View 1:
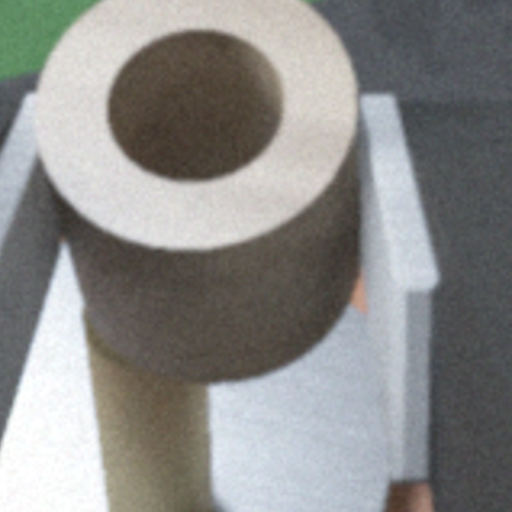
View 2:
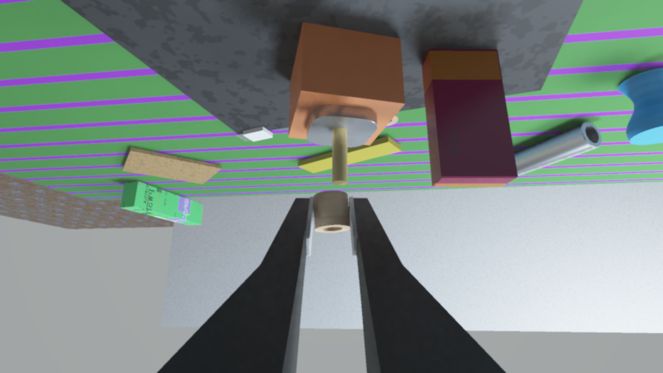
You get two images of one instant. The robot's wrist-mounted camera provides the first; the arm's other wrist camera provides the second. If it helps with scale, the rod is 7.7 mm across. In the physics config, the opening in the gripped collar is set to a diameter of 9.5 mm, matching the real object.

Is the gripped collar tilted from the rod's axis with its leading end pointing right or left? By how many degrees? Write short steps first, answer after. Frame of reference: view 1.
Leading end at (218, 253)
10 mm back along its center line: (205, 167)
If it were straight, that would be at (216, 161)
The difference has a component of 11.3 px left
At about 18.22 px/mm, that's 11.3 / 18.22 = 0.6 mm
Its rear end leans asin(0.6 / 10) = 3° that way, so its leading end points right
Answer: 3 degrees right
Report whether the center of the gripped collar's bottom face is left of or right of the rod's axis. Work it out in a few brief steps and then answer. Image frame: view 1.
Leading end at (218, 253), rod at (144, 312)
Gap along the axis ≈ 6.4 mm
Pushed straight on, it lands at (220, 307)
Its miss has a component of 76.1 px right
Scale that way ≈ 16.47 px/mm
Offset = 76.1 / 16.47 = 4.6 mm
Answer: Right
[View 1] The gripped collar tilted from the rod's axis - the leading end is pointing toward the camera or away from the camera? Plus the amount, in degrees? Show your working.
Leading end at (218, 253)
10 mm back along its center line: (205, 167)
If it were straight, that would be at (216, 161)
The difference has a component of 5.6 px toward the camera
At about 15.51 px/mm, that's 5.6 / 15.51 = 0.4 mm
Its rear end leans asin(0.4 / 10) = 2° that way, so its leading end points away from the camera
Answer: 2 degrees away
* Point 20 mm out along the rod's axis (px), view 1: (129, 131)
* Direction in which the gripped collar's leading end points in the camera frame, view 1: [0.05, 0.55, 0.83]
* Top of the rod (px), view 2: (339, 182)
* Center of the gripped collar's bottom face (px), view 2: (330, 195)
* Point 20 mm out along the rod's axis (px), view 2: (340, 222)
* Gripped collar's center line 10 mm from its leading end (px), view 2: (331, 215)
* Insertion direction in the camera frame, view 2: [0.00, -0.96, 0.29]
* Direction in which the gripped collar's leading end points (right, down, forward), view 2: [-0.06, -0.94, 0.33]
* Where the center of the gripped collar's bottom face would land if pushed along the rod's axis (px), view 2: (330, 183)
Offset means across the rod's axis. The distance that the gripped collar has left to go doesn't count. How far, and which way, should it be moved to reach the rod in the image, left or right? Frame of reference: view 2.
4.6 mm right
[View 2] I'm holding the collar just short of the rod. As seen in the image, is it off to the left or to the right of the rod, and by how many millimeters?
To the left, 4.6 mm
